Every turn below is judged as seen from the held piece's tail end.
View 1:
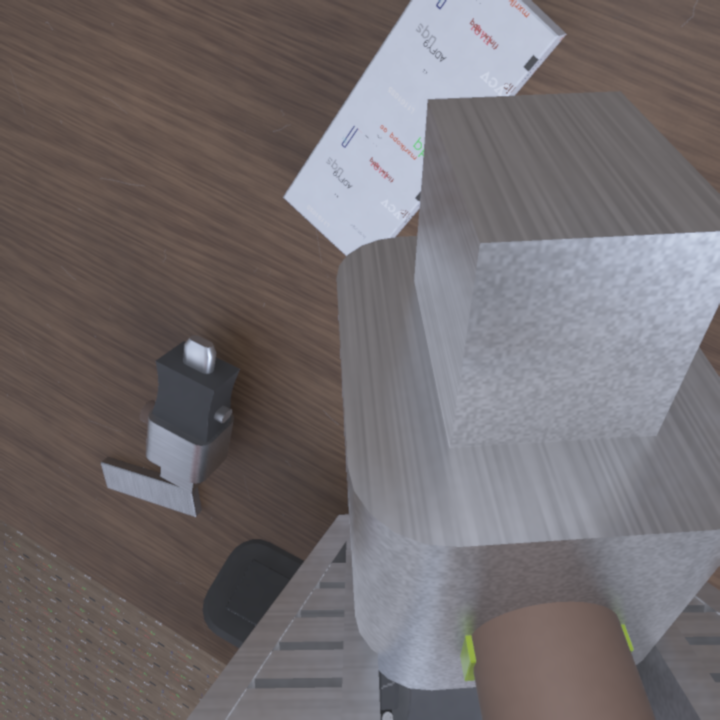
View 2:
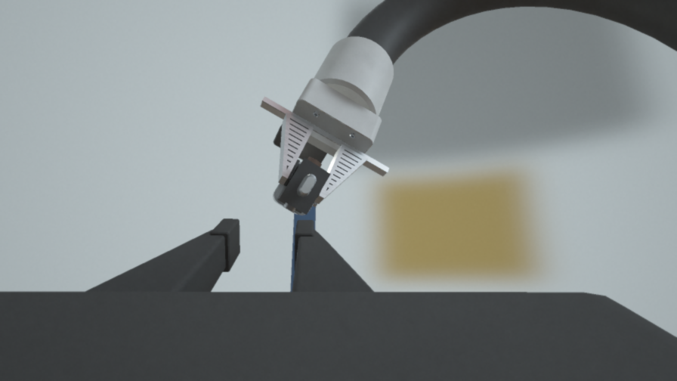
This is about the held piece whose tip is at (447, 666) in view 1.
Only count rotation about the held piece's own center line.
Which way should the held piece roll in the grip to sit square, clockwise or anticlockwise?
Clockwise

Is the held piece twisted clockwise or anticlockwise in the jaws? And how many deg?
Anticlockwise, 3 degrees
